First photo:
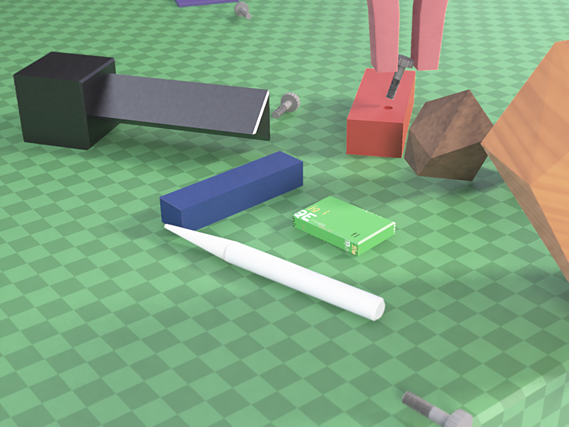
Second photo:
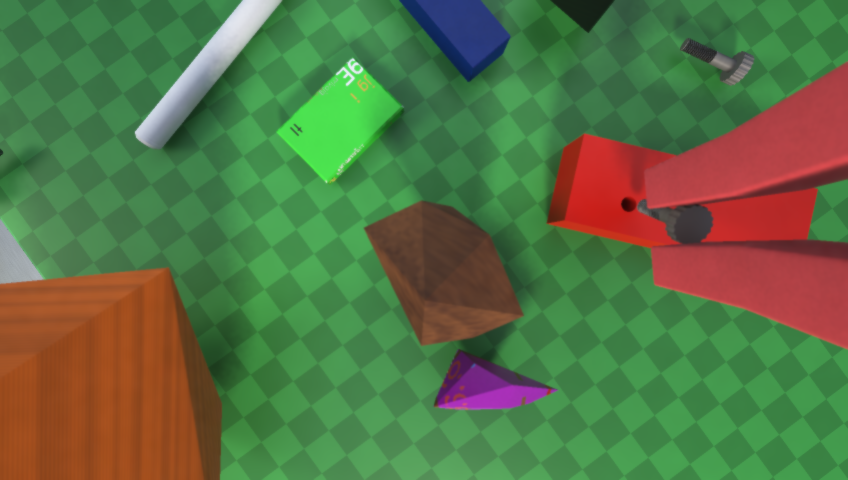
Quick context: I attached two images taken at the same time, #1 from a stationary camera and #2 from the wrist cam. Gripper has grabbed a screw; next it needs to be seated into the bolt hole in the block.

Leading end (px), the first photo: (389, 98)
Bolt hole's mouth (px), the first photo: (387, 107)
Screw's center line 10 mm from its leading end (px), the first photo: (397, 77)
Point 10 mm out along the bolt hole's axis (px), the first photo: (388, 87)
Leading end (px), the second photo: (643, 205)
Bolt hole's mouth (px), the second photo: (628, 204)
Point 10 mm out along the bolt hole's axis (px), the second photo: (647, 200)
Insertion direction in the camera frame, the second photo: [-0.02, 0.02, 1.00]
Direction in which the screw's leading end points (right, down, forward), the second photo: [-0.10, -0.31, 0.95]
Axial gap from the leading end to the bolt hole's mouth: 4 mm
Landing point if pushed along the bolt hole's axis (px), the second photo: (636, 207)
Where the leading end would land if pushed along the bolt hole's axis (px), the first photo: (389, 105)
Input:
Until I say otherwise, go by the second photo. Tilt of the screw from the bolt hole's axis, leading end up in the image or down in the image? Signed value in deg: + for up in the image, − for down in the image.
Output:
19
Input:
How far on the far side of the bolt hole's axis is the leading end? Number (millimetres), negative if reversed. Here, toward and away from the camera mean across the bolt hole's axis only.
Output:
2
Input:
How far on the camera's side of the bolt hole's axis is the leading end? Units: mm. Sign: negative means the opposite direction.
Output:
-2
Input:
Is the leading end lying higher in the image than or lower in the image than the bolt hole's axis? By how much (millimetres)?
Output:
1 mm lower
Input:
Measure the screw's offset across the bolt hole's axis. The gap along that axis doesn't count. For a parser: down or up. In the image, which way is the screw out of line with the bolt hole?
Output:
down
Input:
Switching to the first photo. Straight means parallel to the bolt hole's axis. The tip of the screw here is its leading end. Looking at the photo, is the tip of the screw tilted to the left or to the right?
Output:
To the left.
